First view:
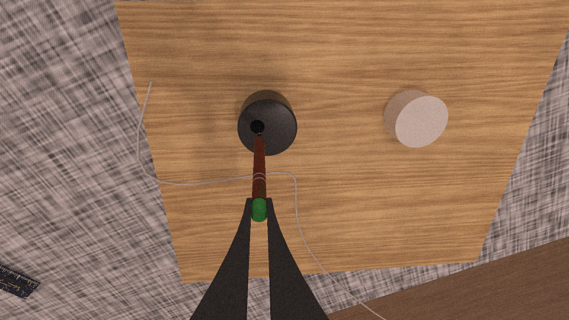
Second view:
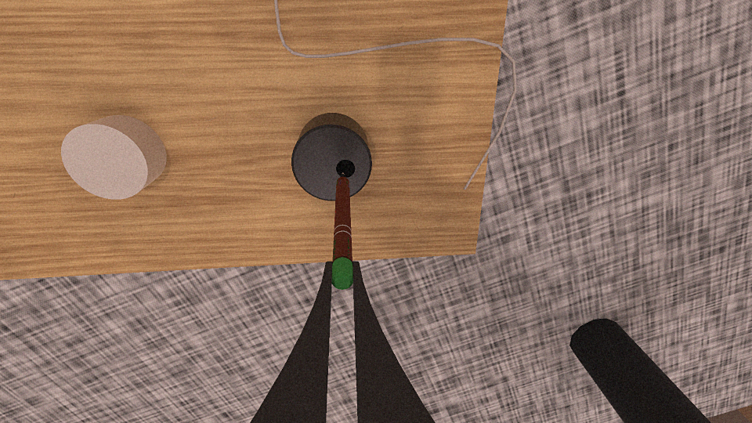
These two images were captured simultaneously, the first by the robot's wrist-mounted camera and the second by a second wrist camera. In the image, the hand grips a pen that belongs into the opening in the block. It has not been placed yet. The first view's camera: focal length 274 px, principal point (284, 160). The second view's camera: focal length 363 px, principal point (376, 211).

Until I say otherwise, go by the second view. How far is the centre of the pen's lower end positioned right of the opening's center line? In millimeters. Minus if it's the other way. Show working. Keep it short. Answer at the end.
Leading end at (342, 173), opening at (345, 168)
Gap along the axis ≈ 12.0 mm
Pushed straight in, it lands at (342, 166)
Its miss has a component of 2.7 px left
Scale that way ≈ 1.54 px/mm
Offset = 2.7 / 1.54 = 1.8 mm
Answer: -1.8

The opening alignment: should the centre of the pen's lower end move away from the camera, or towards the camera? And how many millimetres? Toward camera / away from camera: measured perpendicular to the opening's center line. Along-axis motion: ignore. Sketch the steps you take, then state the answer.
The second view: leading end at (342, 173), opening at (345, 168)
The first view: leading end at (259, 133), opening at (257, 126)
Let g be the gap along the axis, d the offset away from the second view's camera, and s the offset to the right in the second view
s ≈ -1.7 mm
In the second view it looks 2.7 mm out along the axis: 0.33 g + 0.94 d + 0.01 s = 2.7
In the first view it looks 5.0 mm out along the axis: 0.32 g - 0.95 d + 0.03 s = 5.0
Solving: g = 11.9 mm, d = -1.3 mm
Answer: Away, 1.3 mm
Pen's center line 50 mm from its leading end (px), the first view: (259, 159)
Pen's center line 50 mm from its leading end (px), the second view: (342, 207)
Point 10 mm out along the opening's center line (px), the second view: (345, 173)
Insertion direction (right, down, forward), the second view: [-0.08, -0.44, 0.90]
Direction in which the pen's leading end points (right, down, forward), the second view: [-0.08, -0.43, 0.90]
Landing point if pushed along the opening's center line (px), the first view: (259, 128)

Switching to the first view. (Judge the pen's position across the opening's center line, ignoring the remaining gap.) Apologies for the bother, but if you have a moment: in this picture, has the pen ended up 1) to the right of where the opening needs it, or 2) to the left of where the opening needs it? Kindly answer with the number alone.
1
